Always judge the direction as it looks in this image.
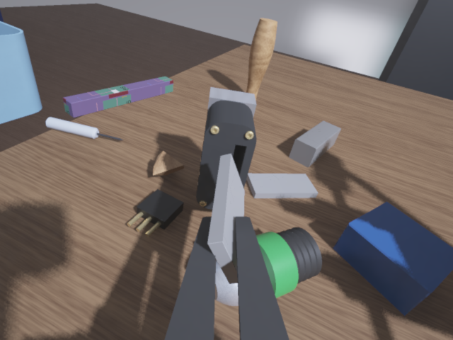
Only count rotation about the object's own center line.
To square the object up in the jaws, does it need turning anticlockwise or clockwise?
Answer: Clockwise
